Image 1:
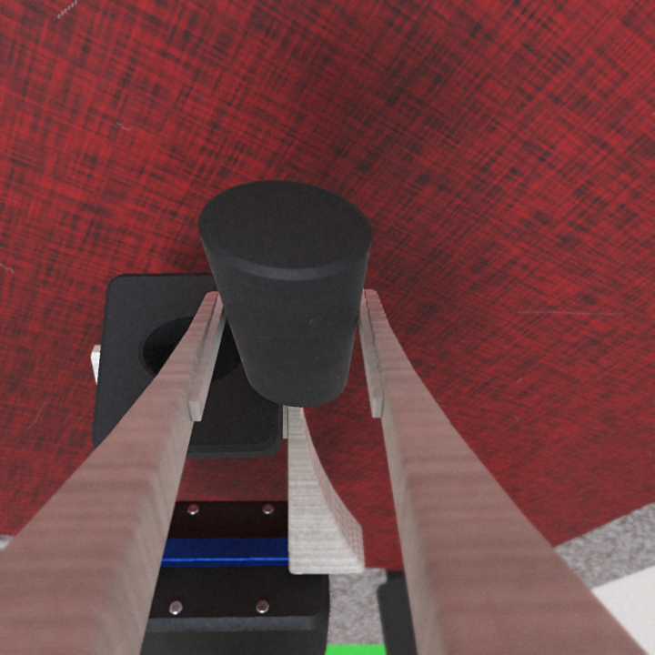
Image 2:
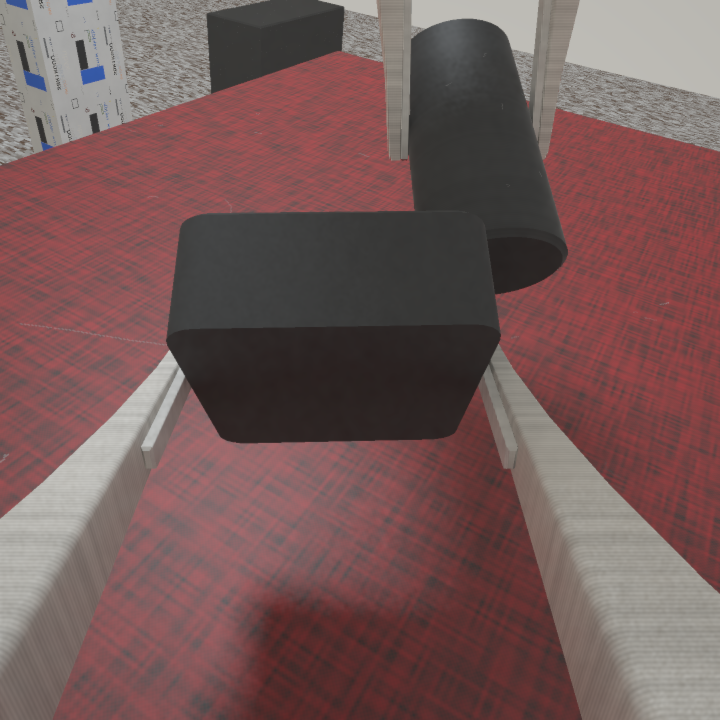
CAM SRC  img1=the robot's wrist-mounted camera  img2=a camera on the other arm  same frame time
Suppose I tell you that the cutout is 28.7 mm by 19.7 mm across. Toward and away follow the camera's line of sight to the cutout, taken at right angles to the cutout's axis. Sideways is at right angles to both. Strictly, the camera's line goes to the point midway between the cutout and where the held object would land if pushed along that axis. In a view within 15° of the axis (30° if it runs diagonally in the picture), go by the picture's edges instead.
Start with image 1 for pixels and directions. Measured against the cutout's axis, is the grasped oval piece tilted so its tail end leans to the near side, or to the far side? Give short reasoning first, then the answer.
If it were straight, the grasped oval piece would be seen about 12° from end-on
It's seen about 19° from end-on
Its tail end leans 19 - 12 = 7° to the far side, so its tip points to the near side
Answer: far side

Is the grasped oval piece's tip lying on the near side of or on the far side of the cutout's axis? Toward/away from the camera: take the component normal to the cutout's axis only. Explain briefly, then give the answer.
Image 1: tip at [296, 374], cutout at [193, 348]
Image 2: tip at [494, 268], cutout at [342, 298]
Let g be the gap along the axis, d the offset away from image 1's camera, and s the offset to the right in image 1
s ≈ 21.9 mm
In image 1 it looks -23.0 mm out along the axis: 0.33 g + 0.92 d - 0.19 s = -23.0
In image 2 it looks 5.3 mm out along the axis: 0.85 g - 0.46 d - 0.24 s = 5.3
Solving: g = 1.1 mm, d = -20.9 mm
Answer: near side

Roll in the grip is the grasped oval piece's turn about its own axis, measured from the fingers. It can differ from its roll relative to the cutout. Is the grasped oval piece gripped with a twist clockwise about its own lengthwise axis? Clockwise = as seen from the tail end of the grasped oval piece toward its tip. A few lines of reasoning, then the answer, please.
Across its tip, its midline runs from [251, 368] to [341, 381]
Square in the fingers, that would run from [251, 375] to [342, 374]
So it's rolled about 9° clockwise
Answer: yes

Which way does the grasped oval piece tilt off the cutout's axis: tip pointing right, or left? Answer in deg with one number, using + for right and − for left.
-3

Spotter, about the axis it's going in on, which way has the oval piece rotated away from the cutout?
Clockwise
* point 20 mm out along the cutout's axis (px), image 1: [176, 327]
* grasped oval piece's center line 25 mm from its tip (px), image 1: [293, 339]
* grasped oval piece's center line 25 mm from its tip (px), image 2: [477, 179]
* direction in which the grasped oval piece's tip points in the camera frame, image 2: [0.02, 0.84, -0.54]
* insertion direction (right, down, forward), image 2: [0.03, 0.90, -0.44]
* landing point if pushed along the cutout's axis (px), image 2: [494, 273]
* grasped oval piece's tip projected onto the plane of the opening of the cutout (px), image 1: [296, 375]

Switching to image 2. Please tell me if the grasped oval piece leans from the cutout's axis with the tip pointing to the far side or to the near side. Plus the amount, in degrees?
7 degrees to the near side
